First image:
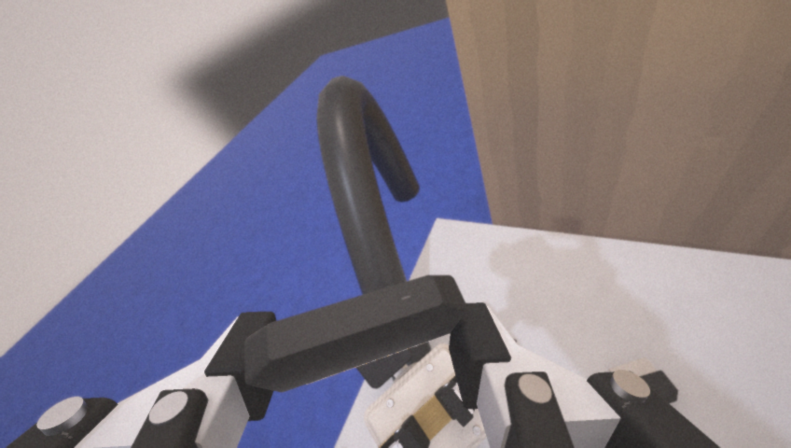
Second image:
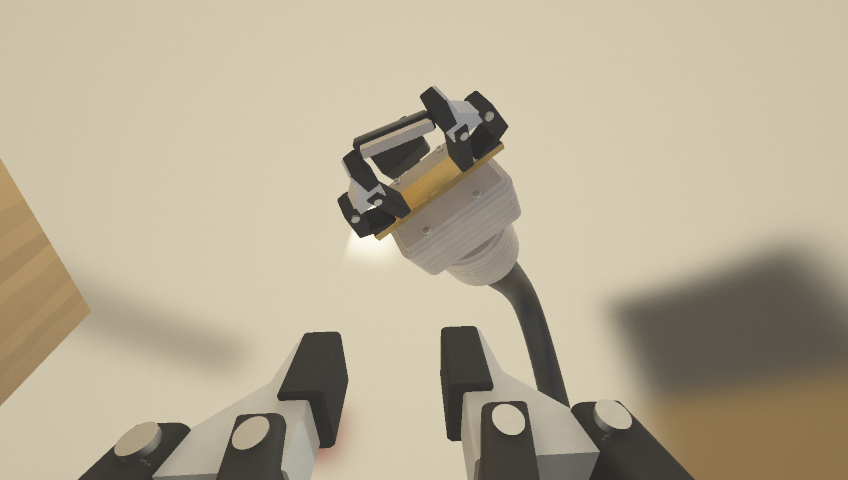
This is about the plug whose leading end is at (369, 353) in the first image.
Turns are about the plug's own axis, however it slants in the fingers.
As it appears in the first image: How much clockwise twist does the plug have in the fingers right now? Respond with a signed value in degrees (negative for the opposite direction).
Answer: -15.6

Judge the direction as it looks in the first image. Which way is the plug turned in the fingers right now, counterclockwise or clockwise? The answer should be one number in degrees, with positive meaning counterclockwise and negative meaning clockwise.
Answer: 15.6

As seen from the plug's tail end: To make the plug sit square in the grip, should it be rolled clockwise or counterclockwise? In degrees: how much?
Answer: 15.6 deg clockwise

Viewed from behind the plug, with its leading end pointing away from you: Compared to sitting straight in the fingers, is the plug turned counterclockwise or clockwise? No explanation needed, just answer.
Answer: Counterclockwise
